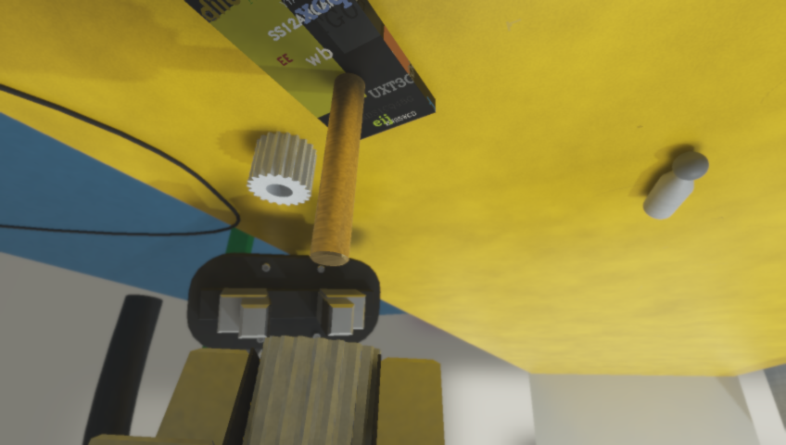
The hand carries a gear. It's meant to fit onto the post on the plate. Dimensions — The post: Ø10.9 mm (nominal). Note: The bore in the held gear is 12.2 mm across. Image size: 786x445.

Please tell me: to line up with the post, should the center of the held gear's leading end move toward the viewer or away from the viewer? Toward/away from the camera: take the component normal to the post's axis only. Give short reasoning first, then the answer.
Leading end at [323, 345], post at [329, 260]
Gap along the axis ≈ 22.8 mm
Pushed straight on, it lands at [333, 258]
Its miss has a component of 2.2 px toward the viewer
Scale that way ≈ 1.17 px/mm
Offset = 2.2 / 1.17 = 1.9 mm
Answer: away

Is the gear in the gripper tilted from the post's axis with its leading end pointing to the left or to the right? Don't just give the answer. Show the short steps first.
Leading end at [323, 345]
20 mm back along its center line: [310, 437]
If it were straight, that would be at [313, 438]
The difference has a component of 3.2 px to the left
At about 4.48 px/mm, that's 3.2 / 4.48 = 0.7 mm
Its tail end leans asin(0.7 / 20) = 2° that way, so its leading end points to the right
Answer: right

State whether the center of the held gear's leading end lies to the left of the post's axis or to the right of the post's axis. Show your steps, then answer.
Leading end at [323, 345], post at [329, 260]
Gap along the axis ≈ 22.8 mm
Pushed straight on, it lands at [333, 258]
Its miss has a component of 4.2 px to the right
Scale that way ≈ 3.65 px/mm
Offset = 4.2 / 3.65 = 1.2 mm
Answer: right
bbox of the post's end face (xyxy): [311, 254, 346, 265]
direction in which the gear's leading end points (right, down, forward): [0.08, -0.90, 0.43]
